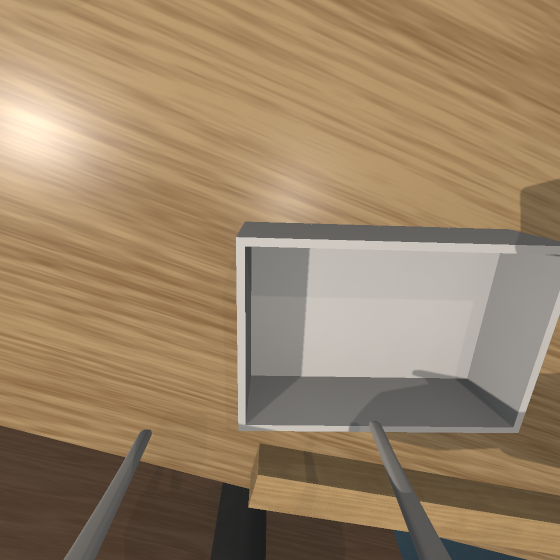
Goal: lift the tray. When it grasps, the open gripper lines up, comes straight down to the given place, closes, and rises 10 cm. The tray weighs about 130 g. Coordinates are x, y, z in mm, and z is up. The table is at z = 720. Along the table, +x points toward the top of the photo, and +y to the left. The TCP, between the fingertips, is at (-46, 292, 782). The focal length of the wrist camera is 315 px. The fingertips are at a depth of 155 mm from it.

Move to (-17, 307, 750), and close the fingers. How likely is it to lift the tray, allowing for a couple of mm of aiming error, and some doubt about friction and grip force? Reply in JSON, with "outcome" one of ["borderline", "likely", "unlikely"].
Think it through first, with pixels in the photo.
Open fingertips: (138, 346) and (330, 339)
Their height above the table: 30 mm
Way in: clear.
The fingers overlap it by 18 mm from their tips.
Width at the pads: 3 mm
Once gripped, the pads press on it head-on.
Weight: about 130 g
Center of mass: (375, 320), 77 mm horizontally from the middle of where it's gripped
The pads can hold that.
Answer: {"outcome": "likely"}
